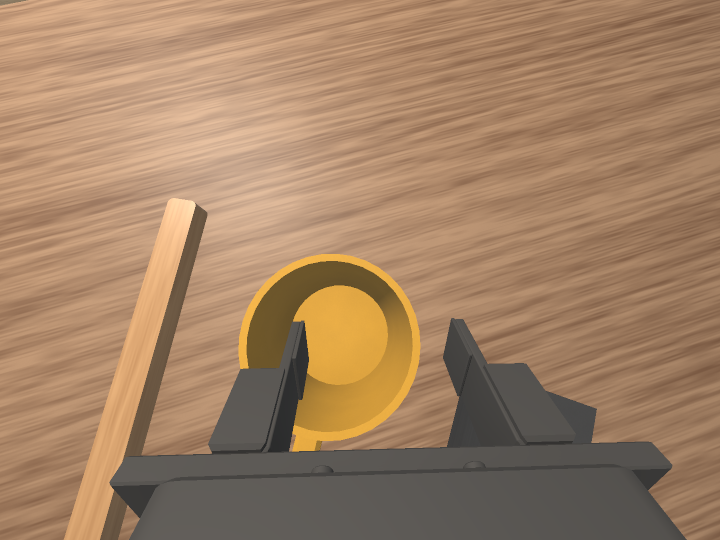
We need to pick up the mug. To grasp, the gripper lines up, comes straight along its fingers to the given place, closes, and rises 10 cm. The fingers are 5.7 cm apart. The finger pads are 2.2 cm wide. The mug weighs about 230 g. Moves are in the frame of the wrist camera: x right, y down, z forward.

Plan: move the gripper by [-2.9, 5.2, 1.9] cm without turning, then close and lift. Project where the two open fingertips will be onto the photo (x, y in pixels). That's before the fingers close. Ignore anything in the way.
[254, 439] and [374, 436]

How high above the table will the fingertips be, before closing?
7.6 cm

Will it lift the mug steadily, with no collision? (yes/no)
yes

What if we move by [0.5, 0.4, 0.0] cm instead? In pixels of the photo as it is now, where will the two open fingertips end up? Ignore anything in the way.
[319, 349] and [458, 347]

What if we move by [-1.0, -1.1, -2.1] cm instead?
[264, 324] and [436, 322]

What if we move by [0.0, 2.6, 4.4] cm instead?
[321, 367] and [422, 365]

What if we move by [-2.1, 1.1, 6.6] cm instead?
[294, 331] and [382, 330]

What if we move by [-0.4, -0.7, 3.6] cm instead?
[311, 311] and [417, 309]

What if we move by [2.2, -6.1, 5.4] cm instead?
[360, 216] and [454, 216]

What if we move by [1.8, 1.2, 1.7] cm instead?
[352, 356] and [473, 354]

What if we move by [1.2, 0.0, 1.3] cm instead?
[339, 333] and [464, 331]
